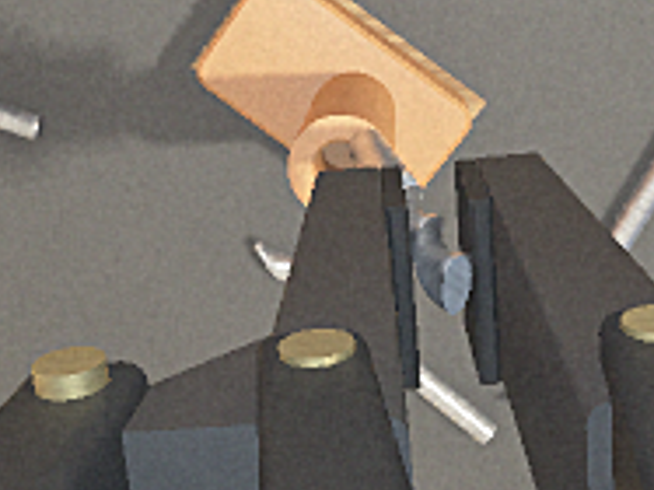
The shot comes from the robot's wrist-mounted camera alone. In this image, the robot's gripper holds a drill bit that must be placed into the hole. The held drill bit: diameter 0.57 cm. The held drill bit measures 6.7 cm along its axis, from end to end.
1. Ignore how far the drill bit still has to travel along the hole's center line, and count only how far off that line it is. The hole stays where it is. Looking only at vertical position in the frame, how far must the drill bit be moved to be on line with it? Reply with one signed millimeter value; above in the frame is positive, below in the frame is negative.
-3.8 mm
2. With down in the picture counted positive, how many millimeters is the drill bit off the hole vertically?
-3.8 mm
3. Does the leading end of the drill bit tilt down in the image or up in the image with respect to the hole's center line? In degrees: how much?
1° down
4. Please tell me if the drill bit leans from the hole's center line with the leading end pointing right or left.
Left
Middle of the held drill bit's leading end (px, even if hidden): [367, 146]
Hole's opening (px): [341, 167]
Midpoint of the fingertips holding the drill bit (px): [432, 245]
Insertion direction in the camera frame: [0.11, -0.26, 0.96]
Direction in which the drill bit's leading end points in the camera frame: [-0.03, -0.25, 0.97]
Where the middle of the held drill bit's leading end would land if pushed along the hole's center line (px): [367, 144]
